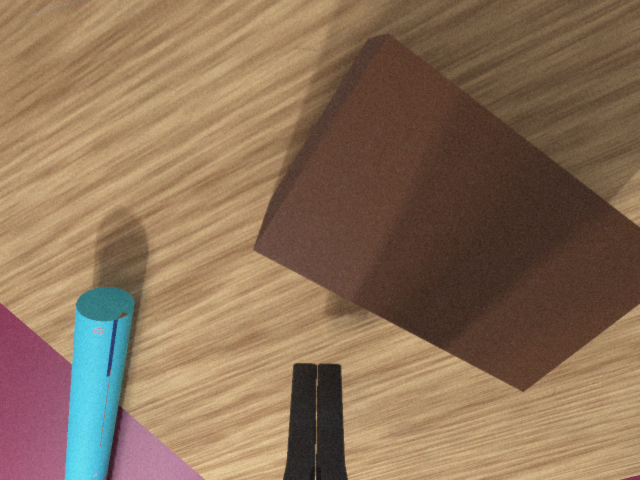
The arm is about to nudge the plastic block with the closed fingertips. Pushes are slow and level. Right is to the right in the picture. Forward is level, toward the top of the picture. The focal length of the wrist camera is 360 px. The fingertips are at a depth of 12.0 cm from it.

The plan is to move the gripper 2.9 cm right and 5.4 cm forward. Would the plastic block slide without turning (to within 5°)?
No.
